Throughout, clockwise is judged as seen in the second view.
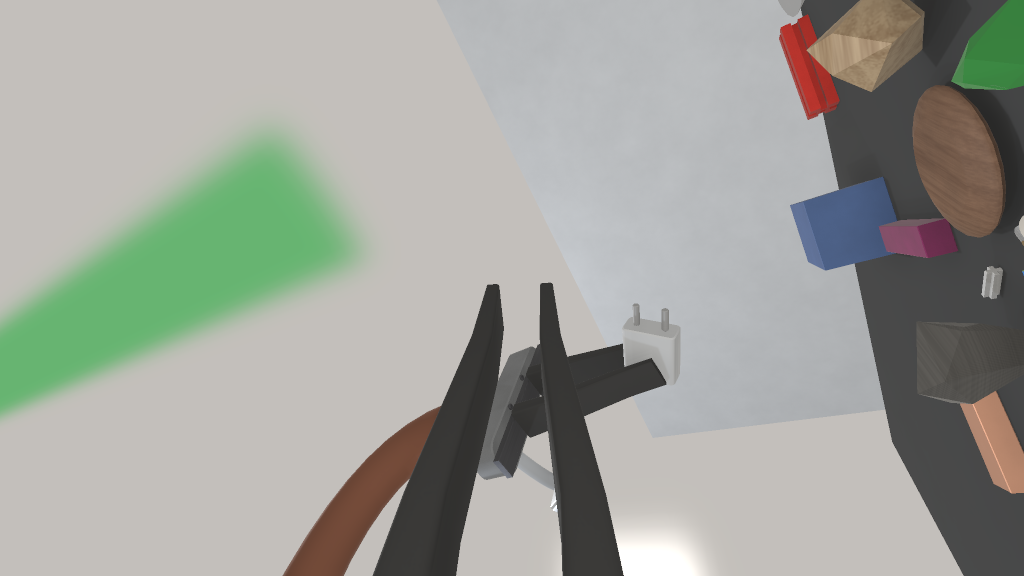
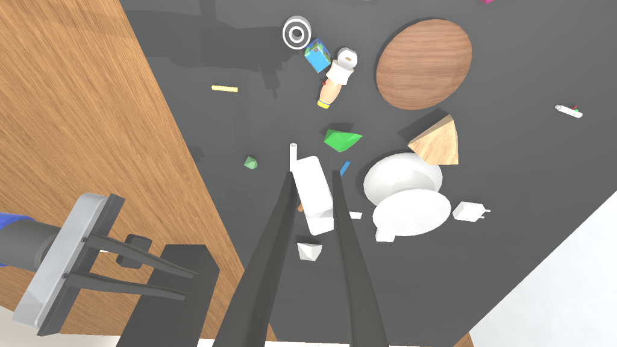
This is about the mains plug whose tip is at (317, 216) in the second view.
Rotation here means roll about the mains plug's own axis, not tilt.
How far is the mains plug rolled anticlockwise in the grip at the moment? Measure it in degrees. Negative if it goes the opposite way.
17
